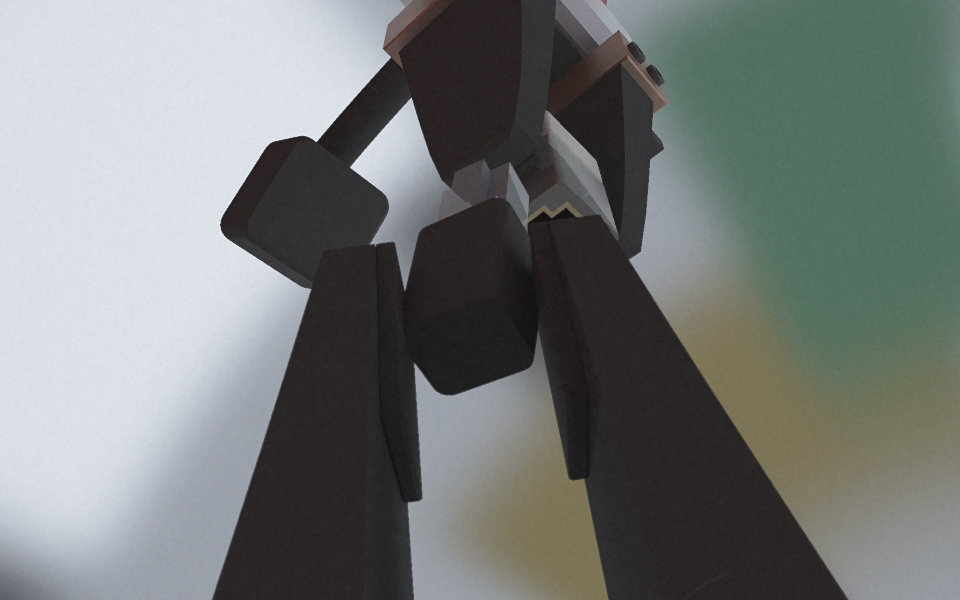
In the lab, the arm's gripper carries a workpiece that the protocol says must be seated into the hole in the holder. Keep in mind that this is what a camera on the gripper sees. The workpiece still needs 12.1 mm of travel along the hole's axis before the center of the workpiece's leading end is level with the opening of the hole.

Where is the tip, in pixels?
(486, 193)

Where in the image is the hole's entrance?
(552, 238)

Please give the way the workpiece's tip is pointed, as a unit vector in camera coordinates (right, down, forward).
[0.07, -0.60, 0.80]

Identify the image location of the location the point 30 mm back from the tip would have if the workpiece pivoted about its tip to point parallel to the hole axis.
(501, 325)

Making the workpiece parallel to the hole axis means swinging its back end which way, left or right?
right

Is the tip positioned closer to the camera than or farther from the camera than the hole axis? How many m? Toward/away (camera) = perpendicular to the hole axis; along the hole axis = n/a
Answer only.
closer, 0.0207 m

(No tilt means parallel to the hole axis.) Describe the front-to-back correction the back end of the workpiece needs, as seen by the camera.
Leaning away from the camera

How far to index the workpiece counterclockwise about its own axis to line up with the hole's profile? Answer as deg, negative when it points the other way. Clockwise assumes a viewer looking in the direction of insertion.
13.8

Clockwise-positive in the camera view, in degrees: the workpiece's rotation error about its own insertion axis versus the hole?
13.8°

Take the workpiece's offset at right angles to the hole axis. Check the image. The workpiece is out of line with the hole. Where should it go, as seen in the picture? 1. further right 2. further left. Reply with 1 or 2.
1

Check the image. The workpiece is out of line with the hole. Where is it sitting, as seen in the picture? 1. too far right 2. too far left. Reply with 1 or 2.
2
